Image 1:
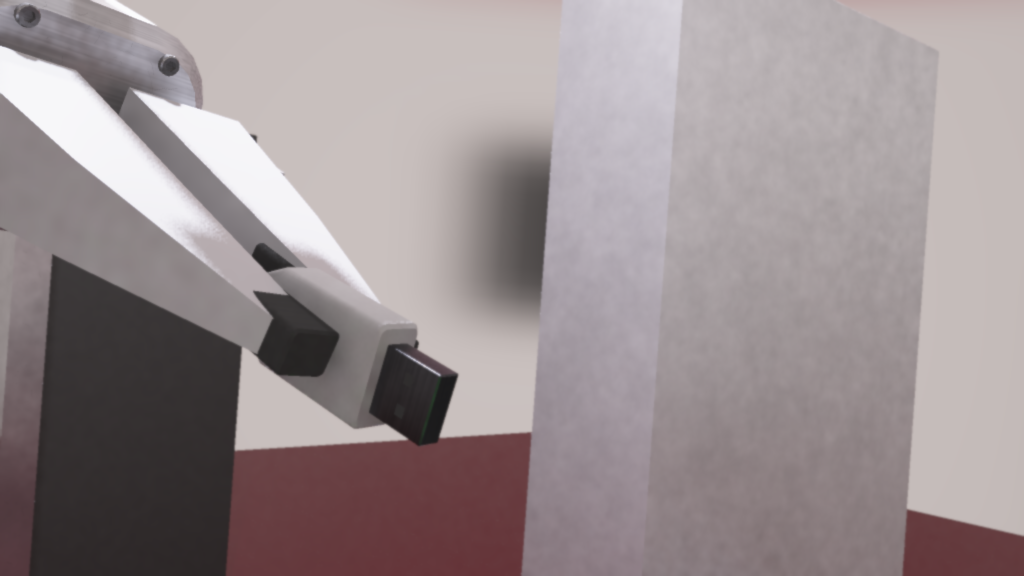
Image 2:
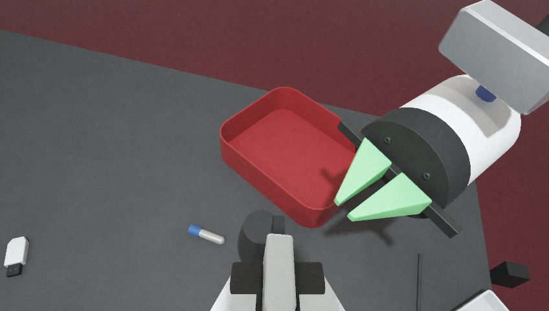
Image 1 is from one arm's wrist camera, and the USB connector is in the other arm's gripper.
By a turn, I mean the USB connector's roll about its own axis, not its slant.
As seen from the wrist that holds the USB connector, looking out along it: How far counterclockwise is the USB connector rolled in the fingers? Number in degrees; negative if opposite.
-7
